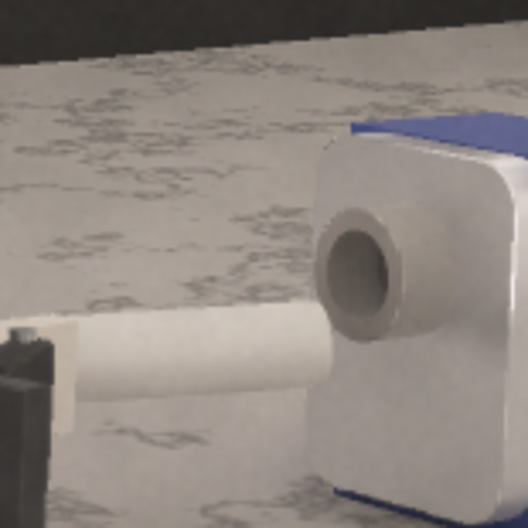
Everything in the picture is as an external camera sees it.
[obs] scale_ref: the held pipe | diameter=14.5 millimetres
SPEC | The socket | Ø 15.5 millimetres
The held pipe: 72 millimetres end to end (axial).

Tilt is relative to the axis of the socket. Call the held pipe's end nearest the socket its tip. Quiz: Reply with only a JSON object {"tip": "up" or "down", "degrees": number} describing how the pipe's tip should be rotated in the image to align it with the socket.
{"tip": "up", "degrees": 2.8}
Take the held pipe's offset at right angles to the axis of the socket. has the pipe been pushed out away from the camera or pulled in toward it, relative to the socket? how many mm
pushed out away from the camera, 3 mm
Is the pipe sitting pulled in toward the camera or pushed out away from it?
Pushed out away from the camera, 3 mm.
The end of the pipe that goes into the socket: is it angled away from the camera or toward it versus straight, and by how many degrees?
Toward the camera, 20.8°
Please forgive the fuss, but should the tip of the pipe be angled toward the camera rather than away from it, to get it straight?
No
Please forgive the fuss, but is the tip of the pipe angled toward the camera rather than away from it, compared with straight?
Yes
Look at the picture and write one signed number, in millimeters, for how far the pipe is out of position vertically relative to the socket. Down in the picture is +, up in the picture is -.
+11 mm
